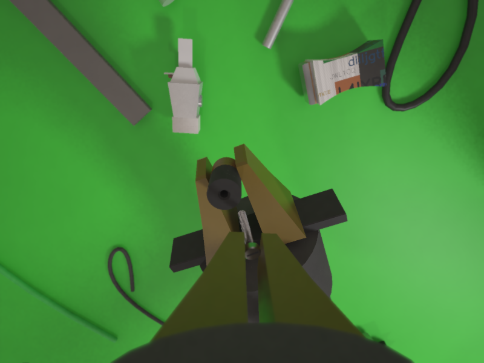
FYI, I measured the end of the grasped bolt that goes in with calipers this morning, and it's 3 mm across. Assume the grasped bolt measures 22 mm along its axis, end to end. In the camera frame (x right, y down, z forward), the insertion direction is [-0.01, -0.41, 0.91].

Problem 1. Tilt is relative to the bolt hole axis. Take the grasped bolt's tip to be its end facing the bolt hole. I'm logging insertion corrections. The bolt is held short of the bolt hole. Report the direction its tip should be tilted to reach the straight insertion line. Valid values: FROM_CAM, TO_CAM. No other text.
FROM_CAM
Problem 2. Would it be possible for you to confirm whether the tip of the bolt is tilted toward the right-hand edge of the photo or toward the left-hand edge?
It is tilted toward the left-hand edge.
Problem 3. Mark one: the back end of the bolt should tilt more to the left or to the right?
left
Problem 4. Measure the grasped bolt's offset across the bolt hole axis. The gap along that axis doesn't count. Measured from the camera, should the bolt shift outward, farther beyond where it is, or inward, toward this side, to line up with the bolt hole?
Inward
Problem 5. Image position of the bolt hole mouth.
(224, 194)
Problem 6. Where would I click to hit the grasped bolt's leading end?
(241, 213)
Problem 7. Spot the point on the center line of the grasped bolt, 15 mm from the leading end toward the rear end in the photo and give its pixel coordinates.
(248, 239)
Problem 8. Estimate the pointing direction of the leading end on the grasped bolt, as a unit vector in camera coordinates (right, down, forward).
[-0.16, -0.52, 0.84]
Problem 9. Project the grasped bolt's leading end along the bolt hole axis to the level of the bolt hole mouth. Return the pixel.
(241, 210)
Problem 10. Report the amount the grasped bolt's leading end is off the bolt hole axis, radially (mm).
9.5
